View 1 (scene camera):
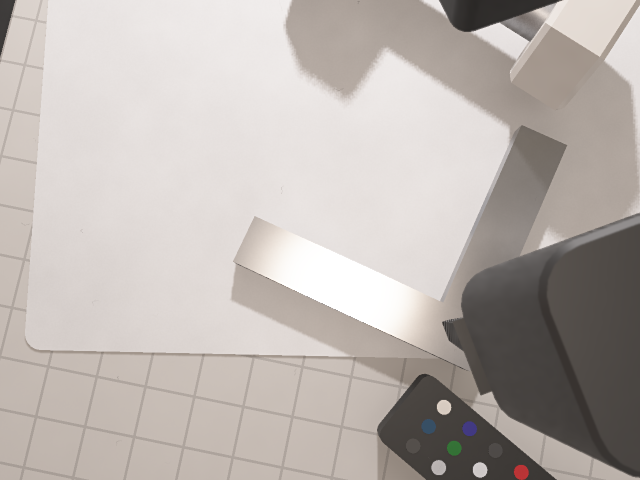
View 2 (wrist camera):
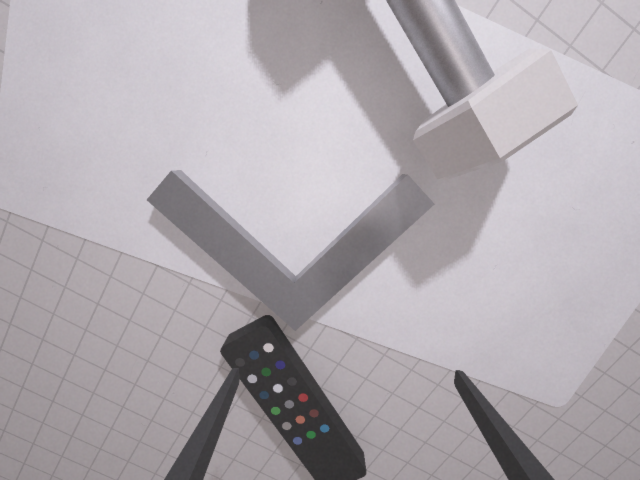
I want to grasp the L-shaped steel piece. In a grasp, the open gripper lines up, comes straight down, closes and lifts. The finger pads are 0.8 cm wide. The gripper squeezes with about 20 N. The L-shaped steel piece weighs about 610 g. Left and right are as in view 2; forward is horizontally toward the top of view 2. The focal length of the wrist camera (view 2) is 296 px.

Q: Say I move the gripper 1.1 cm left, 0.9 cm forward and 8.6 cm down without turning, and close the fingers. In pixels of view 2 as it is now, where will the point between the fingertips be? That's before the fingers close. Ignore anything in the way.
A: [322, 278]

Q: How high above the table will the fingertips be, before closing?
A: 0.7 cm

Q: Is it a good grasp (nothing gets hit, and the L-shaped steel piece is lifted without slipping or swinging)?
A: No
